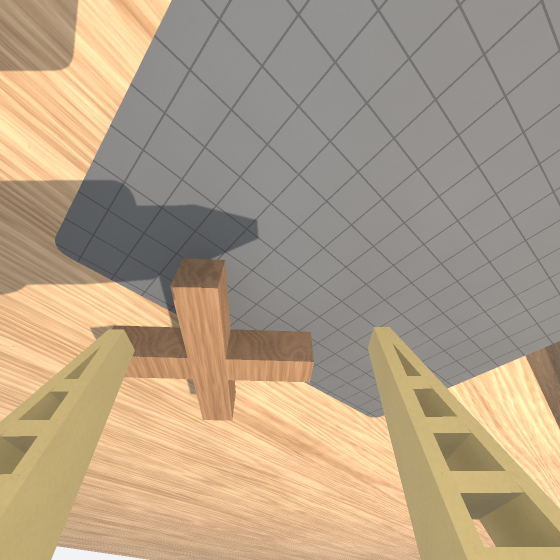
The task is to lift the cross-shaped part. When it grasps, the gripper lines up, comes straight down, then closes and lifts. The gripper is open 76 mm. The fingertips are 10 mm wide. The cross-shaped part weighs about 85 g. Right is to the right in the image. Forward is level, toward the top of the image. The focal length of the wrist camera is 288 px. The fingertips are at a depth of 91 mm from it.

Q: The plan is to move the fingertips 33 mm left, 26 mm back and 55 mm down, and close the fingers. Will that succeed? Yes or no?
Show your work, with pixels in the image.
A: Open fingertips: [124, 288] and [270, 286]
Their height above the table: 18 mm
Way in: clear.
The fingers overlap it by 6 mm from their tips.
Width at the pads: 23 mm
Once gripped, the pads press on it head-on.
Weight: about 85 g
Center of mass: [212, 353], 65 mm horizontally from the middle of where it's gripped
The pads can hold that.
Answer: Yes
